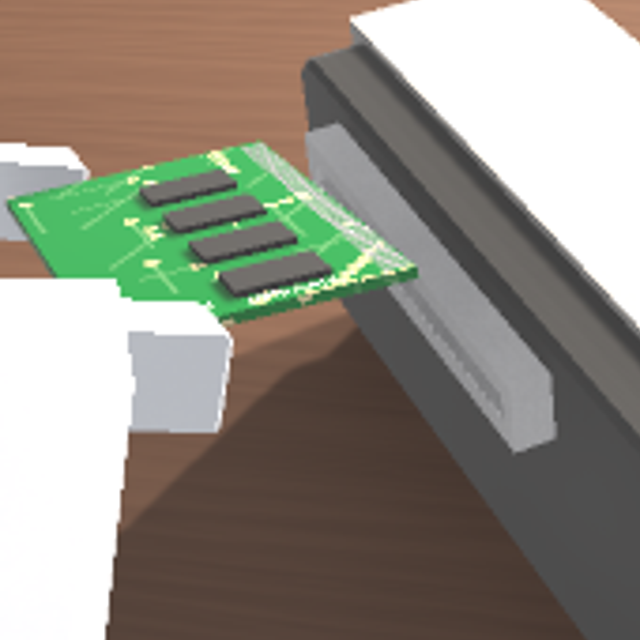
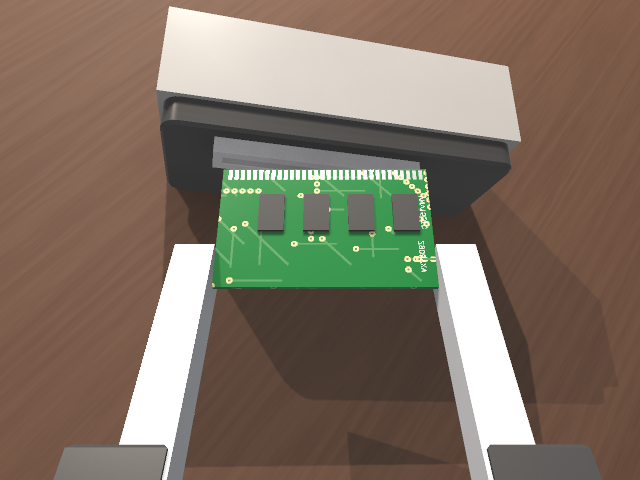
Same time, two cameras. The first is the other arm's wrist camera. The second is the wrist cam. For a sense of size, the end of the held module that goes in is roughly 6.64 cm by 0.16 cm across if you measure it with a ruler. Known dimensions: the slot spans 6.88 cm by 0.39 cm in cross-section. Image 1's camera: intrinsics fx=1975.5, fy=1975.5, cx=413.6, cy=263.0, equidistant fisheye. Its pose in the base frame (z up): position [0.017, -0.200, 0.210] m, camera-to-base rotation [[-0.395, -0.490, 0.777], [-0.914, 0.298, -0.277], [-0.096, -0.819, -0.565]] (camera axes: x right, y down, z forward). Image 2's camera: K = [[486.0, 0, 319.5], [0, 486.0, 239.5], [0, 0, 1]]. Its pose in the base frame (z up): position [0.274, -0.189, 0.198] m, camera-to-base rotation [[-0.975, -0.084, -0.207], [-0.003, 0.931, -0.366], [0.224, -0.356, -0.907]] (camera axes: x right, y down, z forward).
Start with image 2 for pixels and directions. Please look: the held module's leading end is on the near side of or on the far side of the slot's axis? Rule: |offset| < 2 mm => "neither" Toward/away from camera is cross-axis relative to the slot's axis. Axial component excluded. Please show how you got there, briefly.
Image 2: leading end at (324, 170), slot at (318, 171)
Image 1: leading end at (332, 202), slot at (399, 278)
Let g be the gap along the axis, d the offset away from image 2's camera, and s the offset to the right in image 2
s ≈ 2.3 mm
In image 2 it looks -0.4 mm out along the axis: 0.87 g + 0.49 d = -0.4
In image 1 it looks -13.2 mm across the axis (down is positive): 0.92 d + 0.4 s = -13.2
Solving: g = 8.2 mm, d = -15.3 mm
Final answer: near side
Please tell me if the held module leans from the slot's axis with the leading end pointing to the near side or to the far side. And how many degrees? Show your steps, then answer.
If it were straight, the held module would be seen about 60° from end-on
It's seen about 56° from end-on
Its tail end leans 60 - 56 = 4° to the near side, so its leading end points to the far side
Final answer: 4° to the far side
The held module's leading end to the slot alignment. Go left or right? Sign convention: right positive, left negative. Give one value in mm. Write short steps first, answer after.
Leading end at (324, 170), slot at (318, 171)
Gap along the axis ≈ 8.2 mm
Pushed straight in, it lands at (324, 149)
Its miss has a component of 6.5 px right
Scale that way ≈ 2.85 px/mm
Offset = 6.5 / 2.85 = 2.3 mm
Final answer: -2.3
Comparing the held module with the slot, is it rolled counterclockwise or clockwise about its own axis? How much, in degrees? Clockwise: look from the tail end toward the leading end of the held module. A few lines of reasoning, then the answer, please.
Across its leading end, its midline runs from (227, 170) to (421, 170)
Matched to the slot, that would run from (226, 157) to (415, 182)
So it's rolled about 13° counterclockwise
Final answer: 13° counterclockwise
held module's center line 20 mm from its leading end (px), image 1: (196, 234)
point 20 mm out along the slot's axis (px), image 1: (272, 320)
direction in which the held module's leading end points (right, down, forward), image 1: [0.92, -0.23, 0.31]
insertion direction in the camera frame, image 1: [0.91, -0.30, 0.28]
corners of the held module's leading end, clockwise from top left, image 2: (227, 169), (422, 169), (421, 172), (228, 171)
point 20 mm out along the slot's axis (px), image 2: (317, 222)
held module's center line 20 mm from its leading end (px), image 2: (325, 224)
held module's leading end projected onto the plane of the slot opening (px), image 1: (385, 185)
